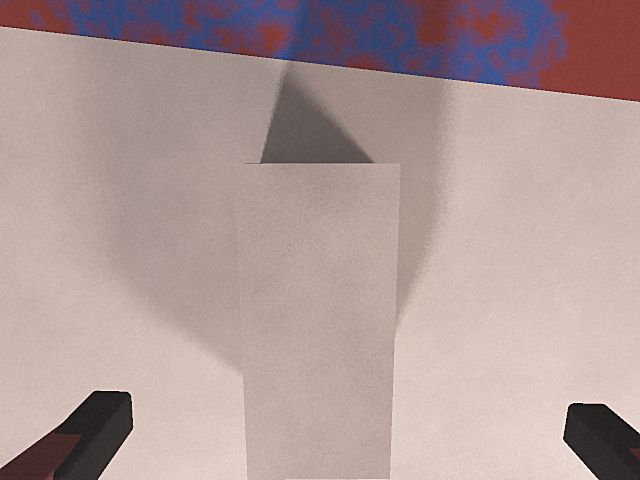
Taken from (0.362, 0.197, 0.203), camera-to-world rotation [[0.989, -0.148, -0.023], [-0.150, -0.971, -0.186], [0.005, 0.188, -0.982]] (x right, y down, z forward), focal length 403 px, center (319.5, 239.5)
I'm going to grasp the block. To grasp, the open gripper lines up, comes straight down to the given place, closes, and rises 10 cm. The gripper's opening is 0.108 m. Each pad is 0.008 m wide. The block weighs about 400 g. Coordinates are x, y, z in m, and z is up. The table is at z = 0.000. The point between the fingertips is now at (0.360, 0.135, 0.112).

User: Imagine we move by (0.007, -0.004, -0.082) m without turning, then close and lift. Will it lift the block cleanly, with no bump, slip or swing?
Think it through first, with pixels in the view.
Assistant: Open fingertips: (232, 305) and (471, 312)
Their height above the table: 0.030 m
Way in: clear.
The fingers overlap it by 0.032 m from their tips.
Width at the pads: 0.057 m
Once gripped, the pads press on it head-on.
Weight: about 400 g
Center of mass: (318, 304), 0.003 m horizontally from the middle of where it's gripped
The pads can hold that.
Answer: Yes
